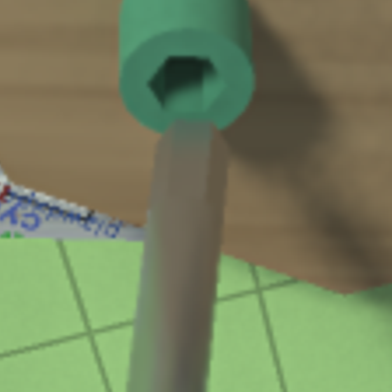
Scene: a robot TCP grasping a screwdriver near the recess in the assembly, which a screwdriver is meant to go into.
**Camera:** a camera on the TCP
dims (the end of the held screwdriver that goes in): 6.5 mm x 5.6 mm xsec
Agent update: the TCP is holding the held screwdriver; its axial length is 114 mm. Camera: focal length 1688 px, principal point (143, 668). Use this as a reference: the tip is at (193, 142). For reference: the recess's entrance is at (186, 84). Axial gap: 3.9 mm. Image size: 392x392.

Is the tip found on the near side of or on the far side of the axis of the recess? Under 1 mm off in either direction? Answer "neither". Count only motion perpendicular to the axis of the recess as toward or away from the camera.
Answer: Far side
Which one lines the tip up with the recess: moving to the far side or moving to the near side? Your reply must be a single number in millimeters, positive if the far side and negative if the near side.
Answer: -3.0
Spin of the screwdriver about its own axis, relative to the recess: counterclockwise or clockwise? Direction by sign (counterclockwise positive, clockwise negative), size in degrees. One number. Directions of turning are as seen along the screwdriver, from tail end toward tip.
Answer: 2
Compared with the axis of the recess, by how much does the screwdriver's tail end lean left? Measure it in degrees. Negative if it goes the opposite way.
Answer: 5
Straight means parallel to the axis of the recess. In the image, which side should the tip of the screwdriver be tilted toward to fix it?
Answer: Left
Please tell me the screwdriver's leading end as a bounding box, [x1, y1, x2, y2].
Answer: [158, 116, 228, 168]
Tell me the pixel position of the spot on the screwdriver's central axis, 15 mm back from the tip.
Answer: (180, 267)
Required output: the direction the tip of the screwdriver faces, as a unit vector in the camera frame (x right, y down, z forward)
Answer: [0.09, -0.85, 0.51]
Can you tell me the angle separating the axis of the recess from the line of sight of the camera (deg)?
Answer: 40°
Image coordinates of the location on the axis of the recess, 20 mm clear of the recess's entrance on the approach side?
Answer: (190, 253)
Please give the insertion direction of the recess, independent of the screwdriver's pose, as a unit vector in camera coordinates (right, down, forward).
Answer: [0.00, -0.86, 0.51]
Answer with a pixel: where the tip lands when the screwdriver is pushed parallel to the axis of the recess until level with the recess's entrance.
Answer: (192, 111)
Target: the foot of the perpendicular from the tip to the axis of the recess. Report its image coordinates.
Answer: (187, 115)
